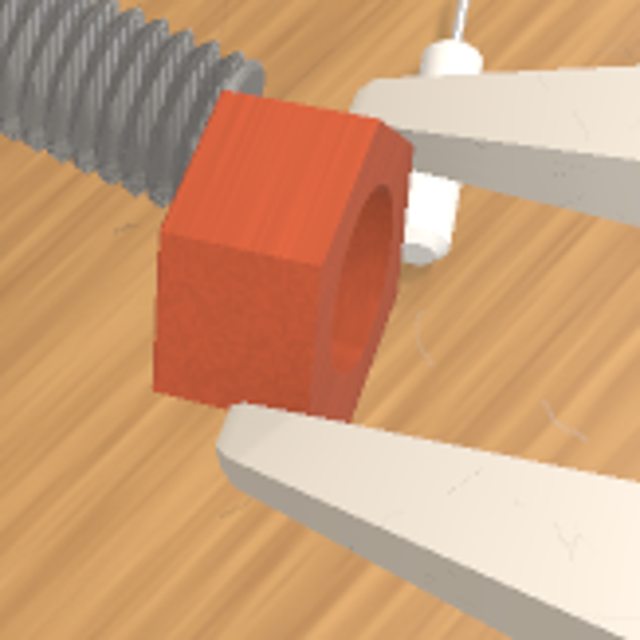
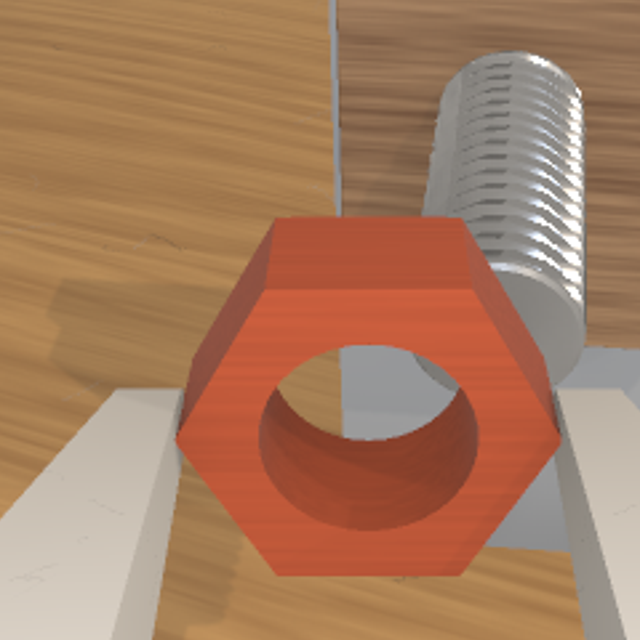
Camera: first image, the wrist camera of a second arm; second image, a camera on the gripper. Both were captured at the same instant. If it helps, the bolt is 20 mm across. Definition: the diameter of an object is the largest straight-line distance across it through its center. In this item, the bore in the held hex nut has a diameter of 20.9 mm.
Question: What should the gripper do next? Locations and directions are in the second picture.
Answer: Tilt the held hex nut's back end 6 degrees to the left and 12 degrees away from the viewer, pivoting on its leading end. Shift the held hex nut 13.1 mm to the right and 1.2 mm toward the viewer. Then slide it straight on.
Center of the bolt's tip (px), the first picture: (228, 142)
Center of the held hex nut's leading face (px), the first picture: (211, 248)
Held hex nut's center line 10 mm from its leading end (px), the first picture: (299, 267)
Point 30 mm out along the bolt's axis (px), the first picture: (479, 253)
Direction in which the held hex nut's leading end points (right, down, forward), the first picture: [-0.91, -0.22, 0.37]
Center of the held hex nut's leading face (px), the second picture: (368, 356)
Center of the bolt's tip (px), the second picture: (495, 337)
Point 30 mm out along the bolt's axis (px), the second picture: (477, 545)
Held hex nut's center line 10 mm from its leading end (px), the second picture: (368, 404)
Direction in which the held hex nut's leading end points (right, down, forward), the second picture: [0.00, -0.49, 0.87]
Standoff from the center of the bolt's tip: 4.4 mm
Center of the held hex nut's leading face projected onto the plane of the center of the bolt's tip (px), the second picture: (373, 330)
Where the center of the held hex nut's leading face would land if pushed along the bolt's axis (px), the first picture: (174, 232)
